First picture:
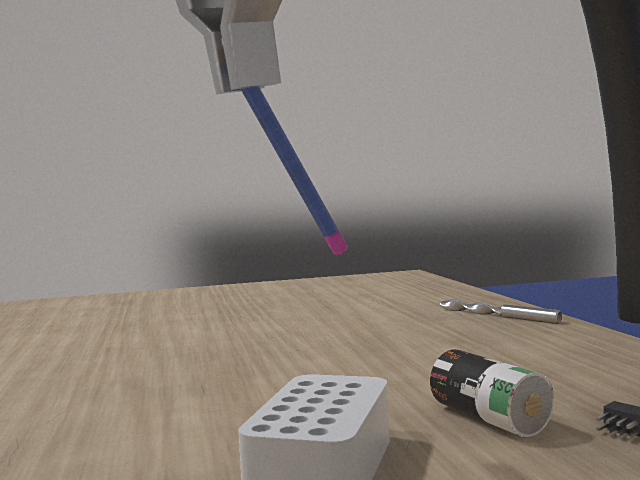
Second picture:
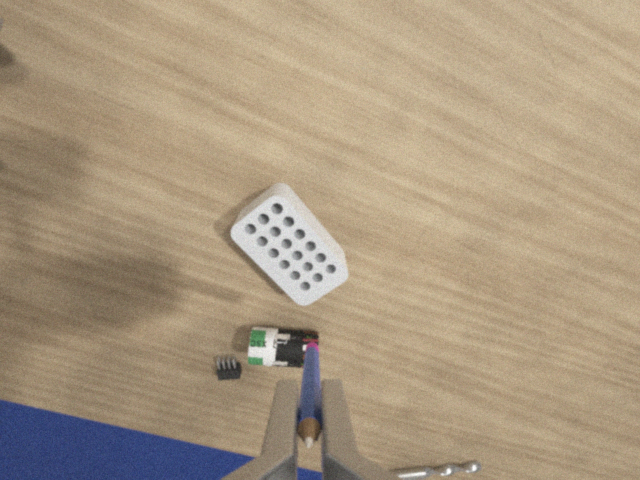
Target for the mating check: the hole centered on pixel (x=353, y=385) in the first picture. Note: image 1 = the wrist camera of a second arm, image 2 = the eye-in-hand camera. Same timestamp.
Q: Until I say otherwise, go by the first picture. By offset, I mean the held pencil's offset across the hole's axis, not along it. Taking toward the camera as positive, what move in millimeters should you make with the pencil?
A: 4 mm
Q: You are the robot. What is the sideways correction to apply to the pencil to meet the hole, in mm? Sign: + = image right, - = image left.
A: +3 mm
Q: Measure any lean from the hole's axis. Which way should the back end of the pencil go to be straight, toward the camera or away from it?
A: Away from the camera, by 21°.
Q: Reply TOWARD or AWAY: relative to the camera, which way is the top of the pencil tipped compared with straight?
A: TOWARD
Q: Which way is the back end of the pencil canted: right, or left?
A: It's canted left.
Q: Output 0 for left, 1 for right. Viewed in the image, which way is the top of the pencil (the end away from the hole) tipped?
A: 0
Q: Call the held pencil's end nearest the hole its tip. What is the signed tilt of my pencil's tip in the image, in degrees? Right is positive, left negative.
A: 24°
